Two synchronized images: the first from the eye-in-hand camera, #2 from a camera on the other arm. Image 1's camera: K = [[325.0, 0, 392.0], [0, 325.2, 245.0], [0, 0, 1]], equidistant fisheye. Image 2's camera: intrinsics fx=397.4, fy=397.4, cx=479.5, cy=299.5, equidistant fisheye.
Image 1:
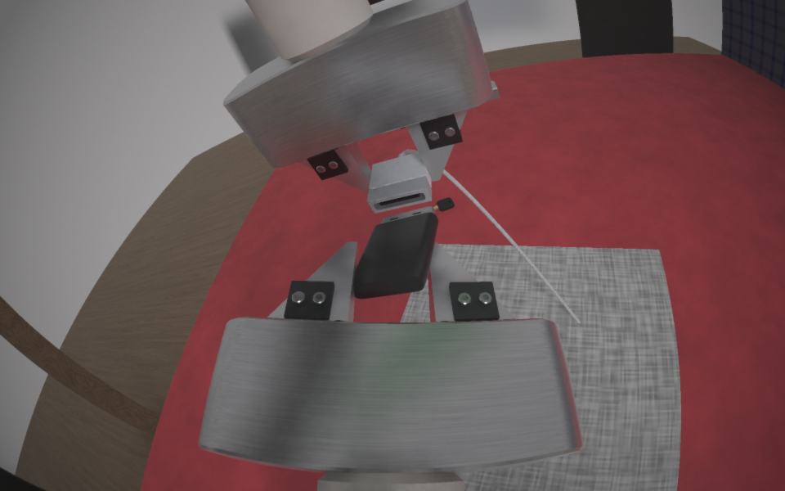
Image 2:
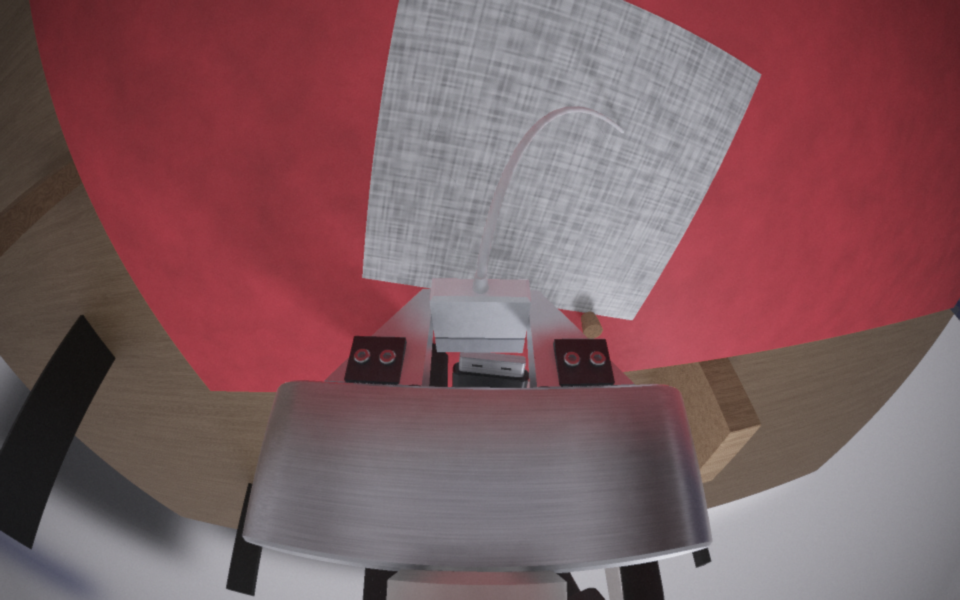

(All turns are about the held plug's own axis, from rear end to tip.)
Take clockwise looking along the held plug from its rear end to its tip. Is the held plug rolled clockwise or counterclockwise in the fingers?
Counterclockwise
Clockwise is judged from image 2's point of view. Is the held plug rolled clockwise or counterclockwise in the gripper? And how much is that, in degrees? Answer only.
Clockwise, 24.9°
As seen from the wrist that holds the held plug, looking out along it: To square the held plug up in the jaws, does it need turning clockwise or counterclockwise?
Clockwise
